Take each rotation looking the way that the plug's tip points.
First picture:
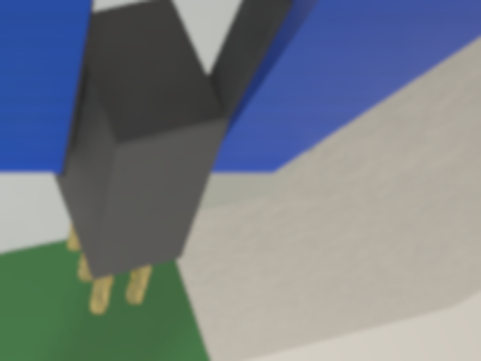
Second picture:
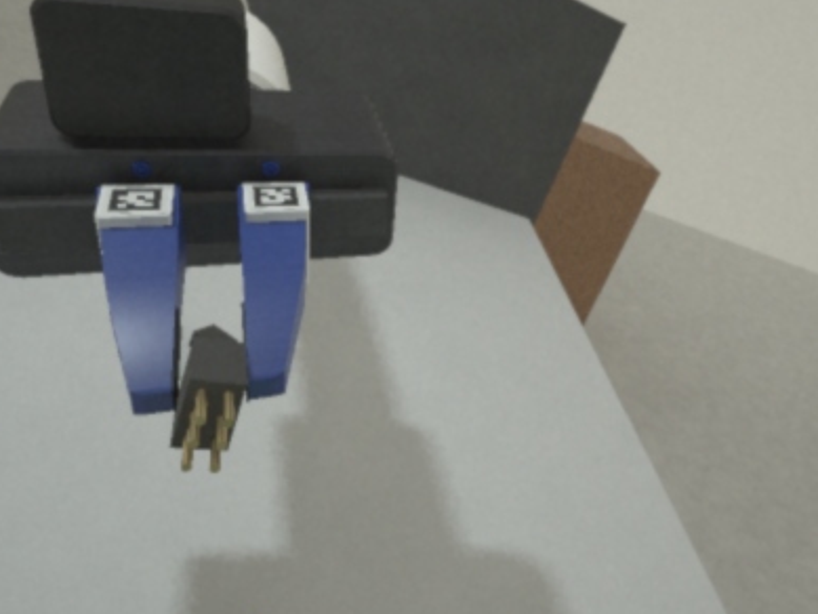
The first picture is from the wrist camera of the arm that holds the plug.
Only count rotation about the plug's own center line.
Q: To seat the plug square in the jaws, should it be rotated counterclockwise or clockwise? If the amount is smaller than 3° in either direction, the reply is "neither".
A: Clockwise
